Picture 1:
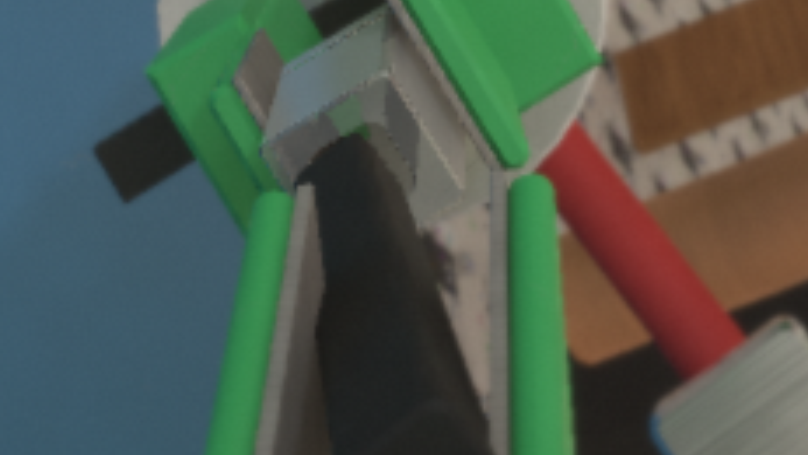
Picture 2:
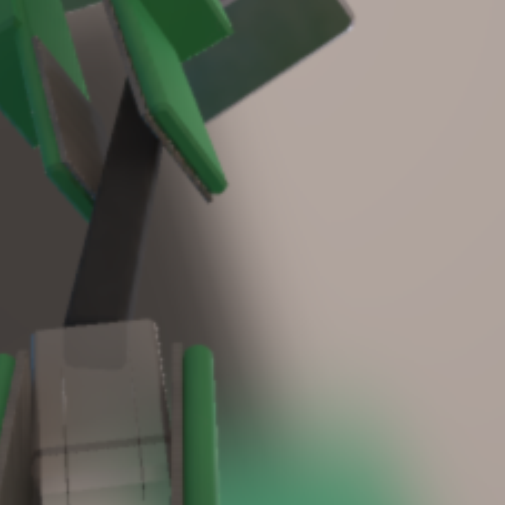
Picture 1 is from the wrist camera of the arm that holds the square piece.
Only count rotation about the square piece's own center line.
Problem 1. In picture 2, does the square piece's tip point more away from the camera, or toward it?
toward
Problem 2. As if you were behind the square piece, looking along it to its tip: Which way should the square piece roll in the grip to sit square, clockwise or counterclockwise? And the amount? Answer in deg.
clockwise, 31.8 degrees
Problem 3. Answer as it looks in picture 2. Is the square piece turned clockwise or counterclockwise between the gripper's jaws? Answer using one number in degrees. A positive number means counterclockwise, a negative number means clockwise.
-31.8
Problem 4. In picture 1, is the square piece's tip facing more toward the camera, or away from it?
away
